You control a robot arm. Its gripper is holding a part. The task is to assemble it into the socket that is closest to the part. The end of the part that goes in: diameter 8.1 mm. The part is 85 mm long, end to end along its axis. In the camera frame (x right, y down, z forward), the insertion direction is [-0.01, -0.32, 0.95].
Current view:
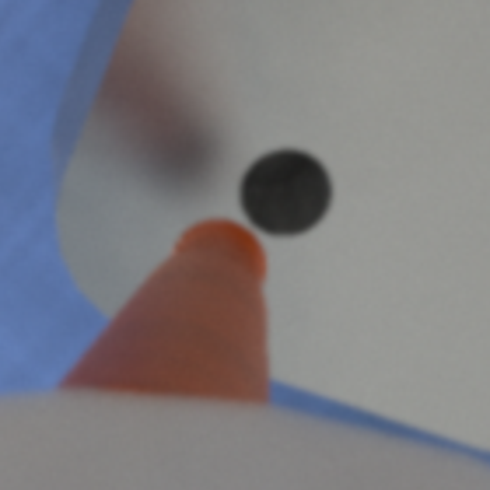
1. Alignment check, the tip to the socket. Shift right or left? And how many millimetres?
7.3 mm right
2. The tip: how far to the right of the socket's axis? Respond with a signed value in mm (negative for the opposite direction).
-7.3
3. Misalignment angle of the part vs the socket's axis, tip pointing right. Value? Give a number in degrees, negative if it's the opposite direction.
9
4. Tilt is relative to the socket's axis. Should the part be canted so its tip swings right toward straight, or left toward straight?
Left
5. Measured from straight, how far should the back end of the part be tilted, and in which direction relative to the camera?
8°, away from the camera
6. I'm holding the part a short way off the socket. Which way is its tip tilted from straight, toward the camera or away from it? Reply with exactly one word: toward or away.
away
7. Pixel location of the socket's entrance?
x=285, y=193
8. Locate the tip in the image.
x=219, y=263
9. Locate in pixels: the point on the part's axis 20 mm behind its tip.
x=194, y=335
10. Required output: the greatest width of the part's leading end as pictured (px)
91
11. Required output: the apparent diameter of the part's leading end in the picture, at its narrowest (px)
87
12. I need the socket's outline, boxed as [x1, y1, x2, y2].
[239, 149, 332, 236]
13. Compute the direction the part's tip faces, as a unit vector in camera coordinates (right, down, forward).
[0.17, -0.24, 0.96]
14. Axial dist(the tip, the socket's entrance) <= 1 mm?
No
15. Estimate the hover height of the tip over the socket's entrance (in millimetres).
14.1
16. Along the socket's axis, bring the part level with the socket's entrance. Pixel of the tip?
x=204, y=207
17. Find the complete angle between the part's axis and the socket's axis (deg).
12
